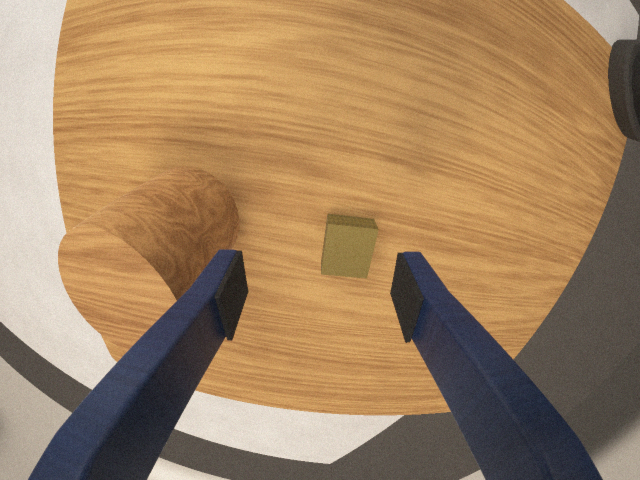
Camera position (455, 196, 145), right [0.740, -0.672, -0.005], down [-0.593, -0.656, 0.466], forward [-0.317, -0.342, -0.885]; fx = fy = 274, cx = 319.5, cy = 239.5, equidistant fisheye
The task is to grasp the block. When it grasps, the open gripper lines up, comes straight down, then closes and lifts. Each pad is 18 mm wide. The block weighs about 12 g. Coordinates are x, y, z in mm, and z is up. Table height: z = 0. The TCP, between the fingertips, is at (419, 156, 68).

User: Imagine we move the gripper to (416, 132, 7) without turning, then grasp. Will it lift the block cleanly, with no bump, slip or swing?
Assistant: Yes

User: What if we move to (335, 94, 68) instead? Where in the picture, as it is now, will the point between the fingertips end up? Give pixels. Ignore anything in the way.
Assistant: (285, 410)

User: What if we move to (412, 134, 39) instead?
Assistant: (341, 274)
